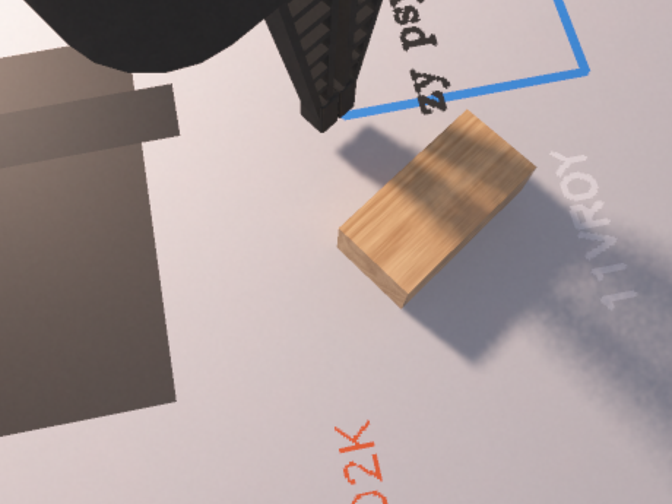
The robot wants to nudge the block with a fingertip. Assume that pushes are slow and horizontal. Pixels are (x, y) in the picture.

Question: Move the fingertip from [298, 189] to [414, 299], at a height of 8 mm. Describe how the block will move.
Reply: It slides, and turns counterclockwise by about 50° (seen from above).
